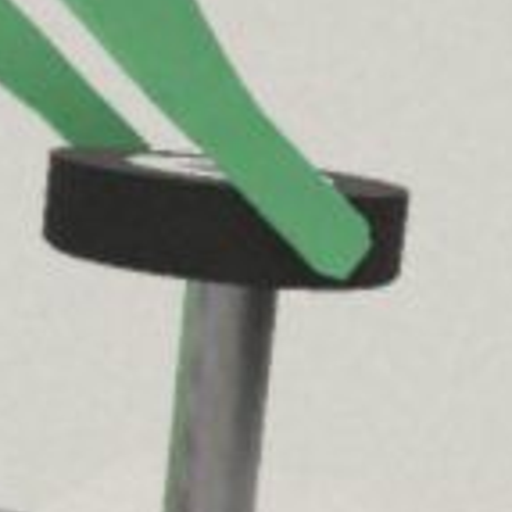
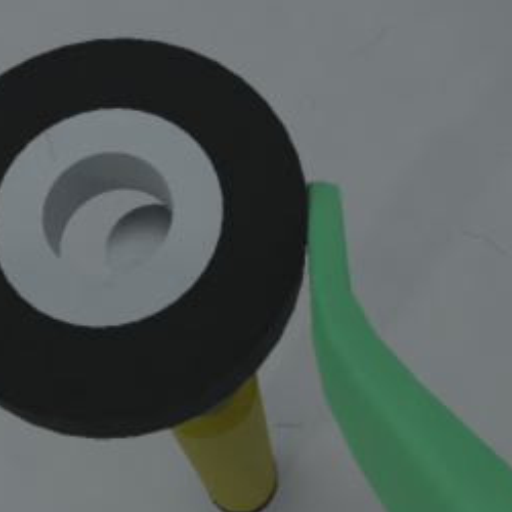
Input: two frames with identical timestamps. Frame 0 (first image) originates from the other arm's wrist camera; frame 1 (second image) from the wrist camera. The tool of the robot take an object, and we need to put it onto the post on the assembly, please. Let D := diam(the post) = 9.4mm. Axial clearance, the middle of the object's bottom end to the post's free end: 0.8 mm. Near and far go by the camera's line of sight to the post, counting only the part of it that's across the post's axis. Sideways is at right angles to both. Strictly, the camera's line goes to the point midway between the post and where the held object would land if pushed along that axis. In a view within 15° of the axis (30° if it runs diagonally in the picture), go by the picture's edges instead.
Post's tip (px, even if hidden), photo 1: (233, 272)
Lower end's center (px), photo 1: (220, 261)
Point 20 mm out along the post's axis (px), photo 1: (254, 70)
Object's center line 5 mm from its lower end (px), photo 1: (226, 212)
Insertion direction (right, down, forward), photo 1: [-0.11, 0.98, 0.16]
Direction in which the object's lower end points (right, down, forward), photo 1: [-0.11, 0.97, 0.19]
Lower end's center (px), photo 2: (120, 245)
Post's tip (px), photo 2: (152, 249)
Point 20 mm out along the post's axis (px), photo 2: (120, 166)
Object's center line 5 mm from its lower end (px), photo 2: (113, 228)
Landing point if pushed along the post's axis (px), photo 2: (121, 248)
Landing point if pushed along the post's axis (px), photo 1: (219, 268)
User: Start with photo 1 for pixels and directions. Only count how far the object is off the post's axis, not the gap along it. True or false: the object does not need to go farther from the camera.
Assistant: True
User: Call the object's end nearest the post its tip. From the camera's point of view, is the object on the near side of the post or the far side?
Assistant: The far side.
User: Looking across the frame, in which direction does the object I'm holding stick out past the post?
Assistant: To the left.
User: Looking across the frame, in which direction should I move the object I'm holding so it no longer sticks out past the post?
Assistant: To the right.
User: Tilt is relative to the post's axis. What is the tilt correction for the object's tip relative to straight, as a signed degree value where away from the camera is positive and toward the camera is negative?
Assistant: -2°
